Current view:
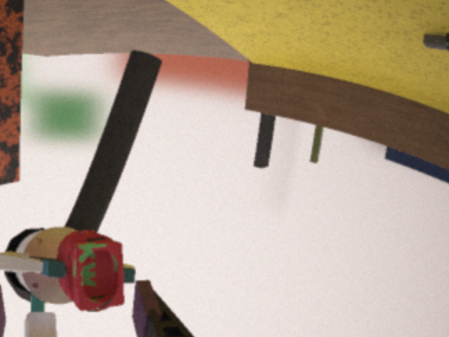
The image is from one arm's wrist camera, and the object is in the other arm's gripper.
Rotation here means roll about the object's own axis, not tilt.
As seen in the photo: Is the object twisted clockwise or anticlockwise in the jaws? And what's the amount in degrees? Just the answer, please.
anticlockwise, 11 degrees
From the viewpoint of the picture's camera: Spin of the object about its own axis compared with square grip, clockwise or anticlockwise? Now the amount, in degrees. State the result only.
anticlockwise, 11 degrees
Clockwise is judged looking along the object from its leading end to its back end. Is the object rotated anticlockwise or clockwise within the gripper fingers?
anticlockwise
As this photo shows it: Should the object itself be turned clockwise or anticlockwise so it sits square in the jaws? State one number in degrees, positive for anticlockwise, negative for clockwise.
-11
